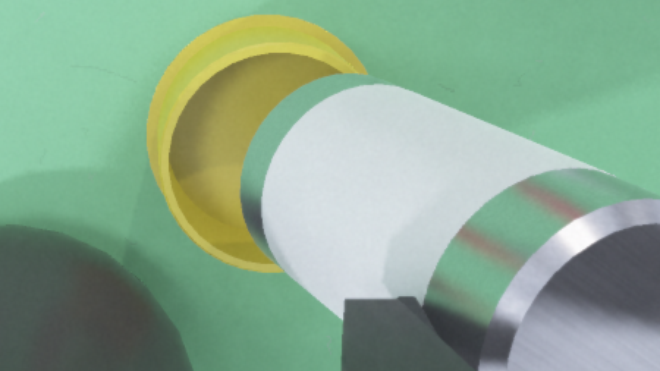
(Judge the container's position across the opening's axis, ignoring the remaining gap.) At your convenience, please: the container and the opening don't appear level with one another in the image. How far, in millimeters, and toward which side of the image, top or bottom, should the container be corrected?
Toward the bottom, 1 mm
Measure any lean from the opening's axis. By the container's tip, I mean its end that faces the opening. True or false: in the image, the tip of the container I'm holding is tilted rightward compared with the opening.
False
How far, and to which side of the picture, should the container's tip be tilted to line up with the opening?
17° to the right
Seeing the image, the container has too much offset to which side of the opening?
The right
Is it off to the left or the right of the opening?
right
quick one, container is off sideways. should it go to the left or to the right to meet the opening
to the left
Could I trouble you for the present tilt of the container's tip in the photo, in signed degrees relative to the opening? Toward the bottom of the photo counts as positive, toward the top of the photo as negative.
-3°
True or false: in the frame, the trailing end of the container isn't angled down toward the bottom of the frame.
False
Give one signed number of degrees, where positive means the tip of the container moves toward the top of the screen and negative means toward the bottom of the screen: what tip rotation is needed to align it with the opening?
-3
